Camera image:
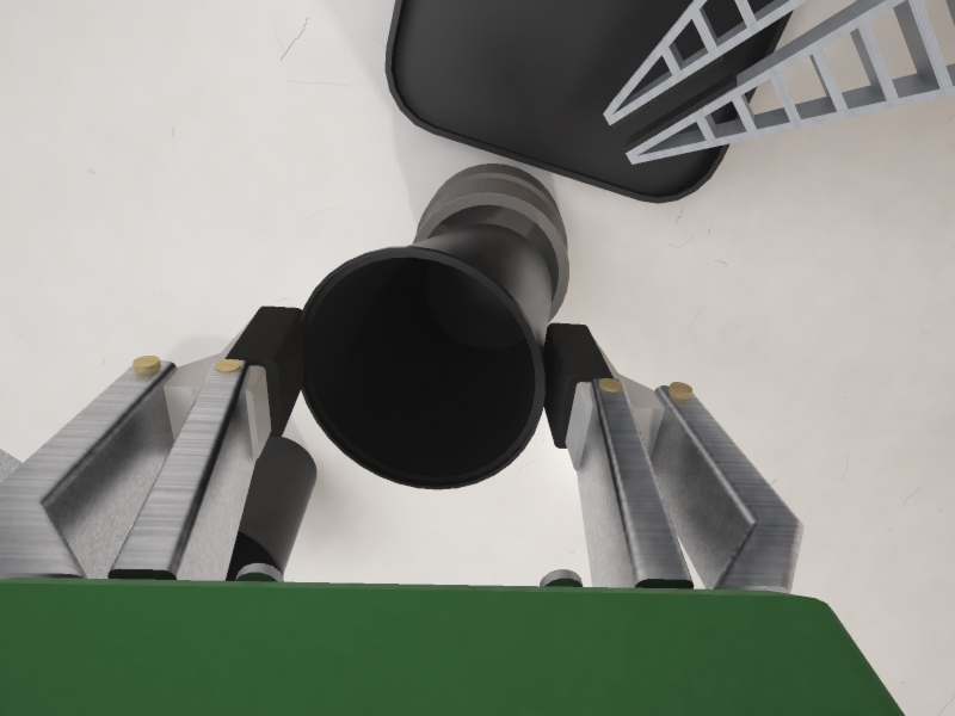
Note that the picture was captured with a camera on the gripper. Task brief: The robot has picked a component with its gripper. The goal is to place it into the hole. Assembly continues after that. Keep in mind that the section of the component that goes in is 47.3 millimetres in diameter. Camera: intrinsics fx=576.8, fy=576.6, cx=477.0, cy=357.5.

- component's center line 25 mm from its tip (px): (469, 310)
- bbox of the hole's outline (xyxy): [417, 205, 558, 339]
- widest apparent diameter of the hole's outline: 140 px
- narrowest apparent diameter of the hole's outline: 134 px
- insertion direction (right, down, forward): [0.05, -0.44, 0.89]
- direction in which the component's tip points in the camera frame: [0.23, -0.37, 0.90]
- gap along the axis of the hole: 14 mm
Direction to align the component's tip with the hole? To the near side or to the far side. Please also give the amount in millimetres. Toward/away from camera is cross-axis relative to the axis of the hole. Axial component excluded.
1 mm to the near side
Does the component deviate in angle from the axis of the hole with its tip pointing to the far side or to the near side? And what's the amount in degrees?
3° to the far side
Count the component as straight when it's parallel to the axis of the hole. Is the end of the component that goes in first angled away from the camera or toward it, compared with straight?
away
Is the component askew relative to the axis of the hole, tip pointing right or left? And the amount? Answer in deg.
11° right
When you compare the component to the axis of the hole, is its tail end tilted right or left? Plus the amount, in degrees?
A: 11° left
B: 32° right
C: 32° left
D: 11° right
A
